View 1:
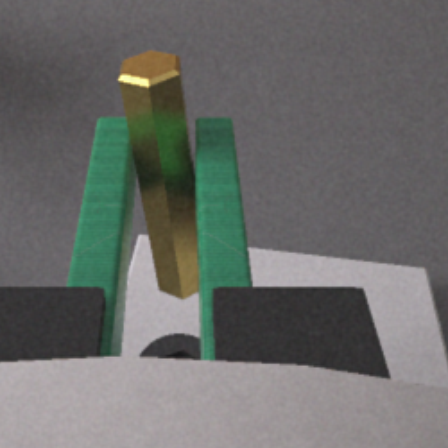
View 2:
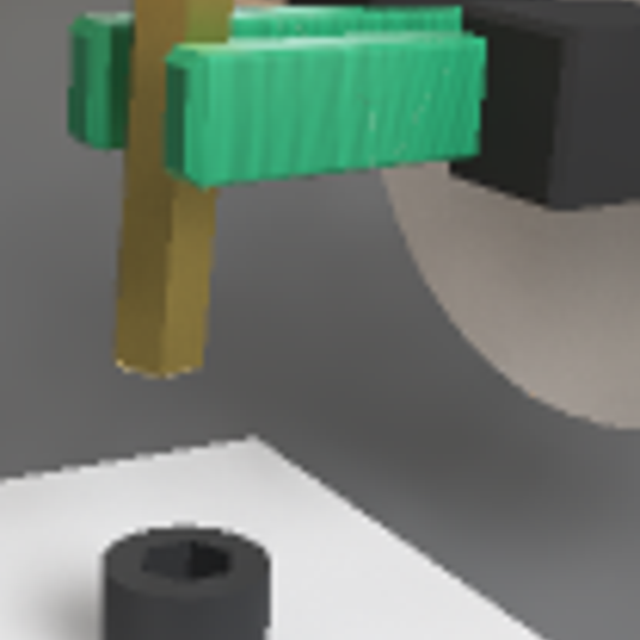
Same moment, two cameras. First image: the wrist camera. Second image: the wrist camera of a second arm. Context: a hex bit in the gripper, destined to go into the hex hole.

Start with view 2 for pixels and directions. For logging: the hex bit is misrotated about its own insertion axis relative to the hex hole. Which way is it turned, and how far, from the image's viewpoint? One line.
counterclockwise 9 degrees
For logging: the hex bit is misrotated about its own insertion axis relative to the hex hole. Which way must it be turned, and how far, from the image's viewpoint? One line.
clockwise 9 degrees
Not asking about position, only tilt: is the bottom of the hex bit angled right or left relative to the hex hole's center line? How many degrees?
3° left
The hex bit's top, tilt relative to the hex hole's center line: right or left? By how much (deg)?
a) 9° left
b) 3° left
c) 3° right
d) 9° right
c
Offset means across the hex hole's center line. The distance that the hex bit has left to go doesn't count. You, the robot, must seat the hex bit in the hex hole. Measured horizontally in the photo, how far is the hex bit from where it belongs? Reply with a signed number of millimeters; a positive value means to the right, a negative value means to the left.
-3 mm
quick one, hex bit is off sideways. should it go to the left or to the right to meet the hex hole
to the right
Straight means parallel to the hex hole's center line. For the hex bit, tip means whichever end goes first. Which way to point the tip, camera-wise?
Toward the camera.
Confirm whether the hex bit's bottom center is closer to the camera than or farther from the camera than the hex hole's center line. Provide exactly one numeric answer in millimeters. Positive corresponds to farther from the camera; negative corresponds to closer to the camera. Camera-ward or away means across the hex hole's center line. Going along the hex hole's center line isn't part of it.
-2
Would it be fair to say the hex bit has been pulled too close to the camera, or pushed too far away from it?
pulled
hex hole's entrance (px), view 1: [179, 373]
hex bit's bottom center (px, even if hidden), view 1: [183, 279]
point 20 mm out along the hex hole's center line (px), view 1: [179, 303]
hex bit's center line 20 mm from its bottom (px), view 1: [169, 192]
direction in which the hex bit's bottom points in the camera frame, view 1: [0.11, 0.86, 0.50]
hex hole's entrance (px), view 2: [186, 560]
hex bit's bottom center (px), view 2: [156, 359]
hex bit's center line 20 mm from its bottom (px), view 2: [170, 158]
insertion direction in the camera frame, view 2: [-0.07, 0.93, 0.37]
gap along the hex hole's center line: 22 mm
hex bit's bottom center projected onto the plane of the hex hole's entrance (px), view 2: [153, 567]
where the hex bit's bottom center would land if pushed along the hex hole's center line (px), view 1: [182, 356]
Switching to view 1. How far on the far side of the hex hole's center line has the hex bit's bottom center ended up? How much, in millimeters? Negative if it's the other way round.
4
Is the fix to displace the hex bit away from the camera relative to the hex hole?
No
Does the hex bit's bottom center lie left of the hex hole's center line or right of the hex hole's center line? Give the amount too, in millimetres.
1 mm right
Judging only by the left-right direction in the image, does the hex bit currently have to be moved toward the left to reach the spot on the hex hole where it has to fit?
Yes
